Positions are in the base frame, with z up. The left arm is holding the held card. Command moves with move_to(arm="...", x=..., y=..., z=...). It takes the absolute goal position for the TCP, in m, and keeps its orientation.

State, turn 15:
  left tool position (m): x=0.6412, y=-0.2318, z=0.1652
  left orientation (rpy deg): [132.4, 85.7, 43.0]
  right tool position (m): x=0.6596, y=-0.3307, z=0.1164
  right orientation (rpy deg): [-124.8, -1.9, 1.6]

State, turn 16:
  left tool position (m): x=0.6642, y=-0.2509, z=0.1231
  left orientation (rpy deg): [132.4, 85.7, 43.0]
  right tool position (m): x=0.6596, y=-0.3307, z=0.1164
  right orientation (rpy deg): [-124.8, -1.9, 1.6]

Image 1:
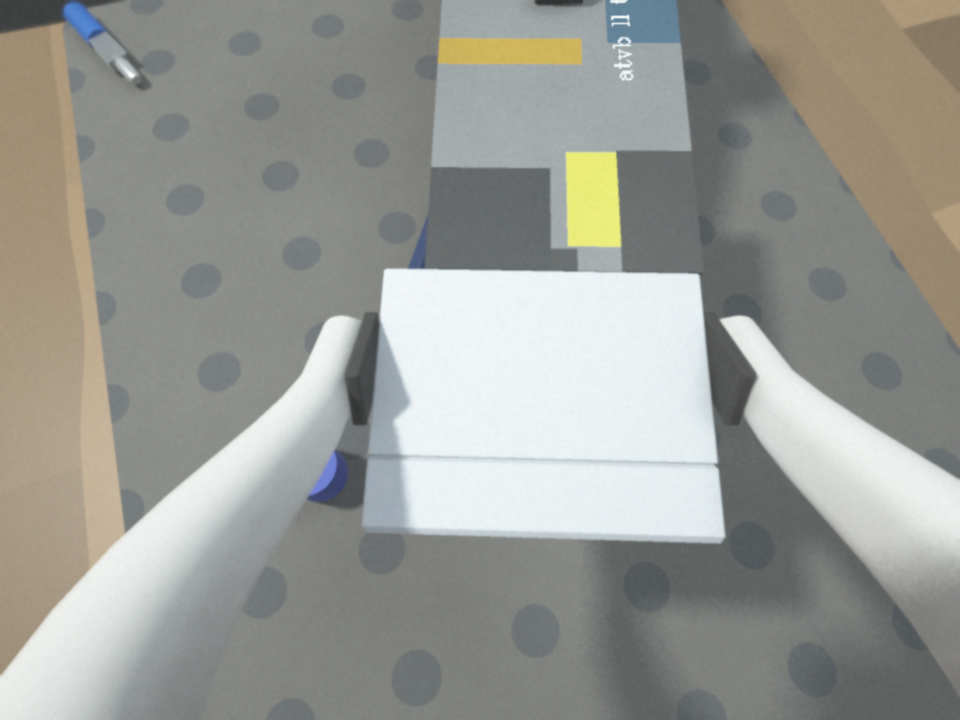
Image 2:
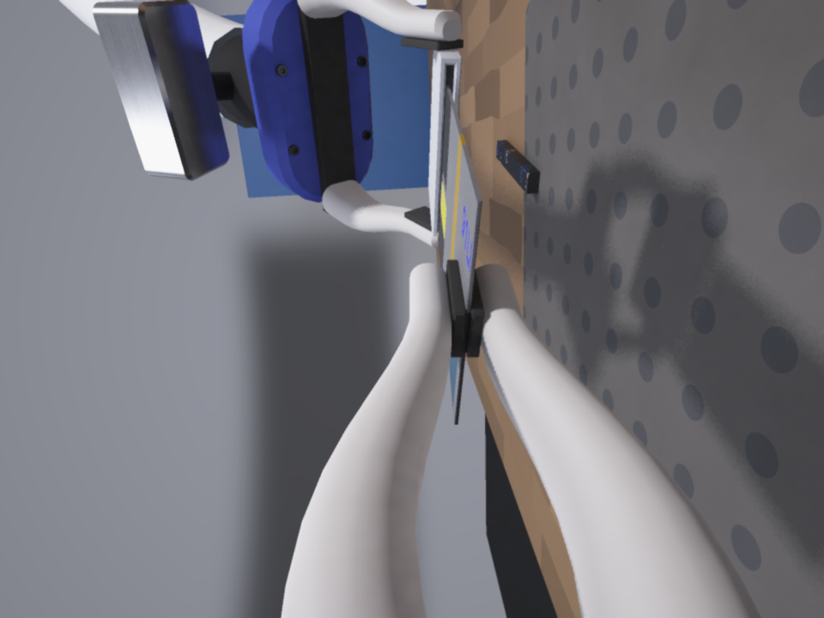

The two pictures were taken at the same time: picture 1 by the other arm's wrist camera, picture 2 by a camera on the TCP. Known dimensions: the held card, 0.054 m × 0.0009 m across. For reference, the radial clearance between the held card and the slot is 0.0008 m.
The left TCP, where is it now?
x=0.6642, y=-0.2509, z=0.1231
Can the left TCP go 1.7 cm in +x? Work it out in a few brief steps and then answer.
Now at x=0.6642, y=-0.2509, z=0.1231
Move by x=0.0170, y=0.0000, z=0.0000
x: 0.6642 + 0.0170 = 0.6812
y: -0.2509 + 0.0000 = -0.2509
z: 0.1231 + 0.0000 = 0.1231
=> move_to(arm="left", x=0.6812, y=-0.2509, z=0.1231)
